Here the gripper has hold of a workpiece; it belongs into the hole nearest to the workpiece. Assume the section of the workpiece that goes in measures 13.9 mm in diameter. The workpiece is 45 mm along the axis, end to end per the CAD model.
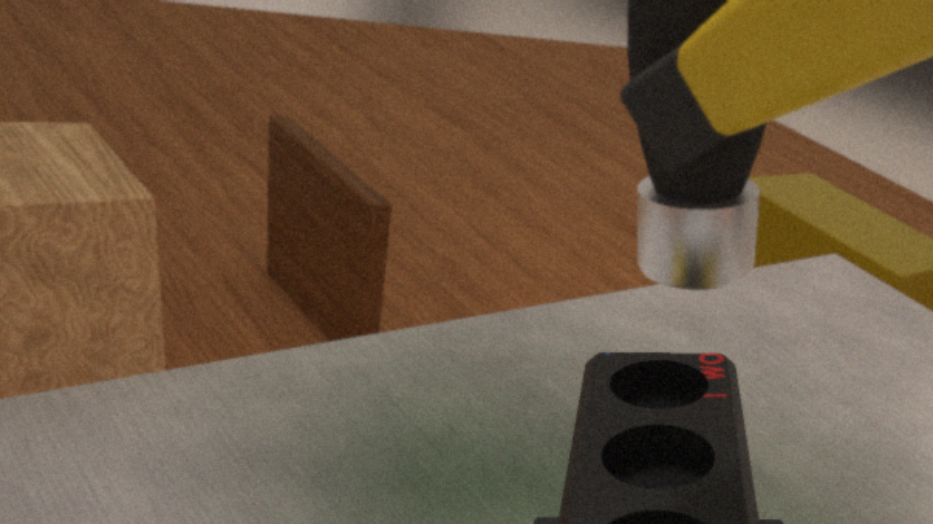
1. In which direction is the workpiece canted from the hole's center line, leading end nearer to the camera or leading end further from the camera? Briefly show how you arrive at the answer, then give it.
If it were straight, the workpiece would be seen about 69° from end-on
It's seen about 66° from end-on
Its back end leans 69 - 66 = 3° nearer to the camera, so its leading end points further from the camera
Final answer: Further

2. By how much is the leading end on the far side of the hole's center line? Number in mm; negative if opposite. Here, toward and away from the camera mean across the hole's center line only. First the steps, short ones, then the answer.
Leading end at (695, 266), hole at (658, 454)
Gap along the axis ≈ 28.2 mm
Pushed straight in, it lands at (689, 458)
Its miss has a component of 3.1 px nearer to the camera
Scale that way ≈ 4.09 px/mm
Offset = 3.1 / 4.09 = 0.8 mm
Final answer: -0.8

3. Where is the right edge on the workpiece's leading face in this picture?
(750, 267)

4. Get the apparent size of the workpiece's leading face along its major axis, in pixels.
110 px

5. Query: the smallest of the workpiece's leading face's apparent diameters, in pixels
45 px
